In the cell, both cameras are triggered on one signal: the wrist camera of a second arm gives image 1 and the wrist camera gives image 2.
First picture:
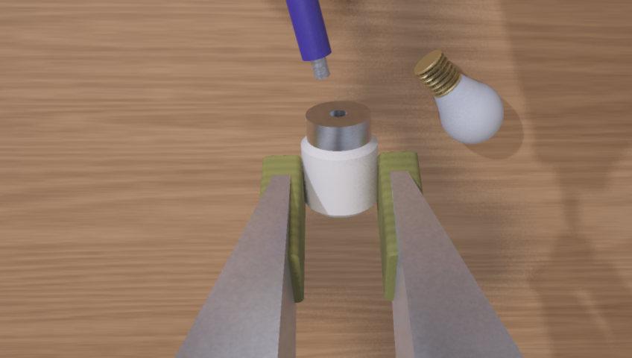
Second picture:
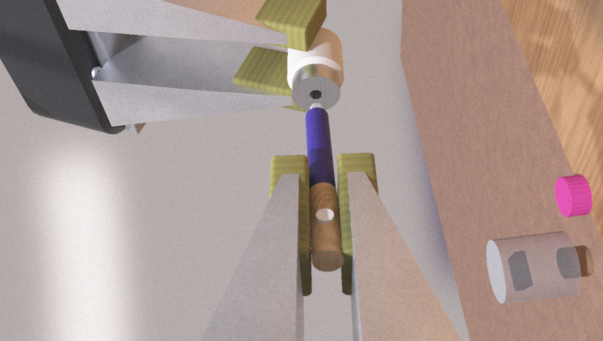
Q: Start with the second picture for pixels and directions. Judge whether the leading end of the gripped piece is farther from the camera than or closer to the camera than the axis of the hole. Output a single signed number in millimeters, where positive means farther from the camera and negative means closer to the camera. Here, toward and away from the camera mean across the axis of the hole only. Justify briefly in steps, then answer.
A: The second picture: tip at (316, 107), hole at (316, 94)
The first picture: tip at (322, 76), hole at (338, 113)
Let g be the gap along the axis, d the offset away from the second picture's camera, and s the offset to the right in the second picture
s ≈ -0.1 mm
In the second picture it looks 4.0 mm out along the axis: 0.69 g + 0.72 d = 4.0
In the first picture it looks -3.4 mm across the axis (right is positive): 1.0 d + 0.01 s = -3.4
Solving: g = 9.3 mm, d = -3.4 mm
Final answer: -3.4

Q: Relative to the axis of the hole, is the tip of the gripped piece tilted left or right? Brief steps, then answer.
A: Tip at (316, 107)
50 mm back along its center line: (325, 222)
If it were straight, that would be at (319, 249)
The difference has a component of 5.8 px right
At about 4.08 px/mm, that's 5.8 / 4.08 = 1.4 mm
Its back end leans asin(1.4 / 50) = 2° that way, so its tip points left
Final answer: Left

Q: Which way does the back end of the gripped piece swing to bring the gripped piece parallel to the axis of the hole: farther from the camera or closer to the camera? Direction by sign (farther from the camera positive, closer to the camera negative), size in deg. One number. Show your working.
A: Tip at (316, 107)
50 mm back along its center line: (325, 222)
If it were straight, that would be at (319, 249)
The difference has a component of 23.1 px closer to the camera
At about 2.19 px/mm, that's 23.1 / 2.19 = 10.5 mm
Its back end leans asin(10.5 / 50) = 12° that way, so its tip points farther from the camera
Final answer: 12
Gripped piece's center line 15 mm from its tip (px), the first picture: (305, 11)
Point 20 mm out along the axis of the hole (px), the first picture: (335, 28)
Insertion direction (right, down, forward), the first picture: [0.05, 0.87, 0.49]
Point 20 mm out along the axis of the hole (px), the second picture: (317, 141)
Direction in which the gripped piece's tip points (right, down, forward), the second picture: [-0.02, -0.63, 0.78]
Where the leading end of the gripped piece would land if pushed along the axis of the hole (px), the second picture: (315, 86)
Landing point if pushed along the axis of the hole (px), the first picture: (324, 114)

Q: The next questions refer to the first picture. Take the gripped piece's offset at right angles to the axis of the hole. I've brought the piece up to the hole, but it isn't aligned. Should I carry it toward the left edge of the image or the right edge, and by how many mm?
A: The right edge, 3.4 mm

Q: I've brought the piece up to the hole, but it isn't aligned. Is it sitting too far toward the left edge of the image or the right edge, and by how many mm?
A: The left edge, 3.4 mm
